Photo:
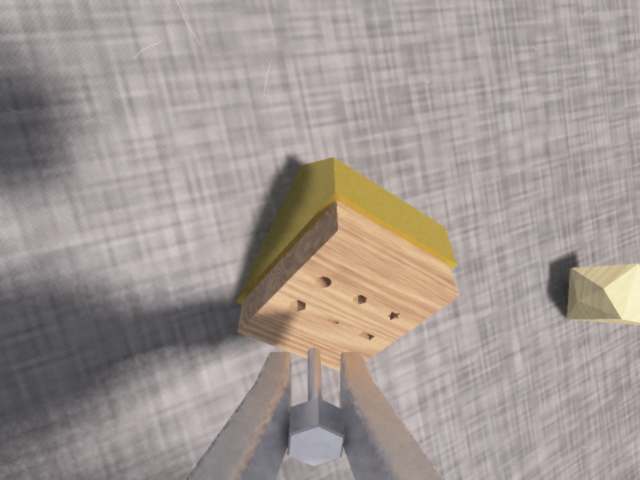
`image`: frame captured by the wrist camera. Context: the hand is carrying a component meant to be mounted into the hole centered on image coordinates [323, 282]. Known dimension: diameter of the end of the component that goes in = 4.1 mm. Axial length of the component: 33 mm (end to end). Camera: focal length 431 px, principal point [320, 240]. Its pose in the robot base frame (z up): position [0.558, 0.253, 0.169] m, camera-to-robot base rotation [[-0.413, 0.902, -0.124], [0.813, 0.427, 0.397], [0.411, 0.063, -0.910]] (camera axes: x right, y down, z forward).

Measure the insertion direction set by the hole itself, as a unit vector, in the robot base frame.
[-0.70, 0.00, -0.71]
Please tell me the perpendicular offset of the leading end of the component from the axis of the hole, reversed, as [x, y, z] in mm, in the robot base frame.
[-6.8, -3.2, 6.7]
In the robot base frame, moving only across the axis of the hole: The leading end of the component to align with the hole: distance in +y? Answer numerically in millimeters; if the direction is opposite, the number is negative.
-3.2
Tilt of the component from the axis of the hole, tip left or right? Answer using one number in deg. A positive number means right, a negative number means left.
-1
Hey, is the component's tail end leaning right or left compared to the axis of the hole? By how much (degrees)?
1° right
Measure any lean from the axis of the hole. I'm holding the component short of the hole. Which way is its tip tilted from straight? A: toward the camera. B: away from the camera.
B
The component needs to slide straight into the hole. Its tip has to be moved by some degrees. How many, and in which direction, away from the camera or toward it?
15 degrees, toward the camera.
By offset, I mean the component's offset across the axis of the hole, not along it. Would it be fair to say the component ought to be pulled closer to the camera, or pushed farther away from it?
pulled
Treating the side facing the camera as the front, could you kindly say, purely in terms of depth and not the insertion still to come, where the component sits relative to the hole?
Behind it
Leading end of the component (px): [313, 352]
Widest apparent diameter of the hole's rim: 17 px
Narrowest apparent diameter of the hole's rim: 11 px
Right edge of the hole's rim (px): [331, 282]
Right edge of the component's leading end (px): [320, 352]
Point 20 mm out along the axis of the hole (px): [323, 332]
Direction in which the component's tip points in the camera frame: [-0.03, -0.47, 0.88]
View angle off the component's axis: 42°
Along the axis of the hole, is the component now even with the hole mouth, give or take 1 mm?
No
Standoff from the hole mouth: 20.6 mm
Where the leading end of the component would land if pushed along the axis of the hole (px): [314, 300]
